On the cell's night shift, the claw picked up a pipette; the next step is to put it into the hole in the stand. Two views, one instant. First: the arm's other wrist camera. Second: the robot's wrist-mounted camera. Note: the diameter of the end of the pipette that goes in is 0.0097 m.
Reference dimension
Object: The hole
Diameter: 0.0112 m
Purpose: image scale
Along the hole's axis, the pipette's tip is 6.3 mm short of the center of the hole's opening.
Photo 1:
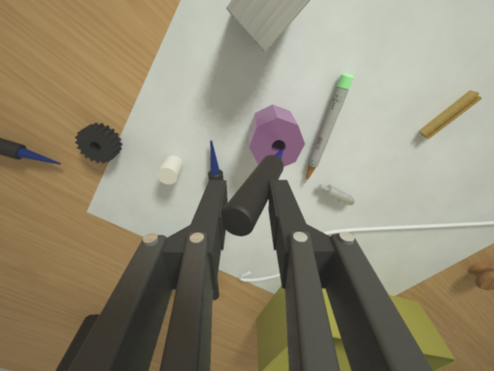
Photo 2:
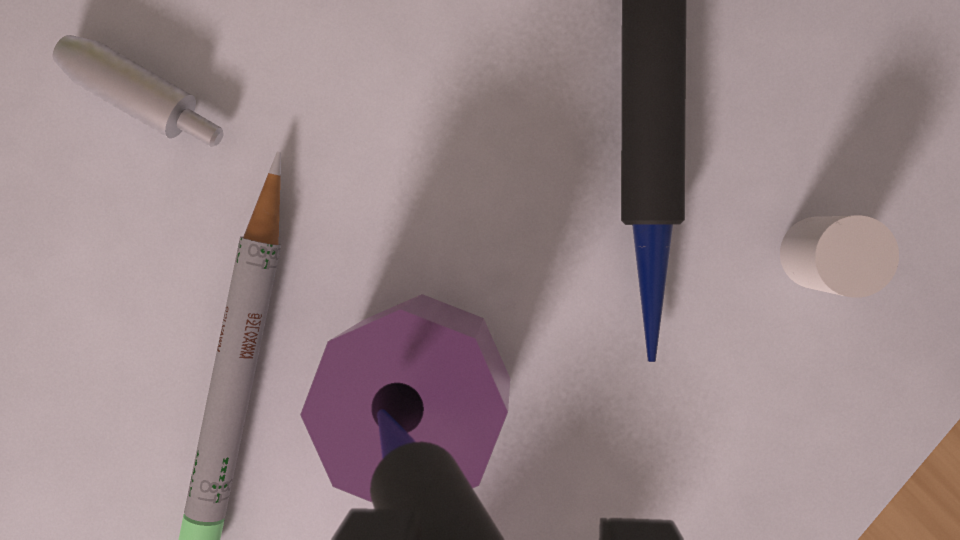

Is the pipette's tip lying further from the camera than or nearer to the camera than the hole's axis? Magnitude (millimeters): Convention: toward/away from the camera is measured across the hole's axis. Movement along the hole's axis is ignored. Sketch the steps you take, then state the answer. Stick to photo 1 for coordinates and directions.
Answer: Photo 1: tip at (282, 150), hole at (278, 146)
Photo 2: tip at (382, 414), hole at (397, 408)
Let g be the gap along the axis, d the offset away from photo 1's camera, and s the offset to the right in photo 1
s ≈ 2.0 mm
In photo 1 it looks 3.5 mm out along the axis: 0.42 g + 0.91 d - 0.01 s = 3.5
In photo 2 it looks 2.6 mm out along the axis: 0.26 g - 0.6 d + 0.76 s = 2.6
Solving: g = 6.3 mm, d = 0.9 mm
Answer: 0.9 mm further
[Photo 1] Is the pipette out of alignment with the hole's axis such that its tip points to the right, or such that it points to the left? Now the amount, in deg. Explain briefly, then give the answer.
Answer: Tip at (282, 150)
50 mm back along its center line: (266, 175)
If it were straight, that would be at (293, 186)
The difference has a component of 23.1 px to the left
At about 1.72 px/mm, that's 23.1 / 1.72 = 13.4 mm
Its rear end leans asin(13.4 / 50) = 16° that way, so its tip points to the right
Answer: 16° right
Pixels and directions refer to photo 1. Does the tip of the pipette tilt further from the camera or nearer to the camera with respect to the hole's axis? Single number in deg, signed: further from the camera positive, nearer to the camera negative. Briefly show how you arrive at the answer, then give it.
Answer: Tip at (282, 150)
50 mm back along its center line: (266, 175)
If it were straight, that would be at (293, 186)
The difference has a component of 15.4 px nearer to the camera
At about 1.43 px/mm, that's 15.4 / 1.43 = 10.8 mm
Its rear end leans asin(10.8 / 50) = 12° that way, so its tip points further from the camera
Answer: 12
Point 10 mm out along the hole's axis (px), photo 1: (280, 152)
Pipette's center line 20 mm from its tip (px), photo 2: (400, 451)
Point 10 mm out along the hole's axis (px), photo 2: (390, 419)
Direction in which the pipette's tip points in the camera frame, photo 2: [-0.27, -0.18, 0.95]
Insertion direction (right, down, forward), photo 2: [0.05, -0.06, 1.00]
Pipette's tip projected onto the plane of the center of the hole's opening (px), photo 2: (387, 407)
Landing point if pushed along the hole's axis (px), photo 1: (281, 146)
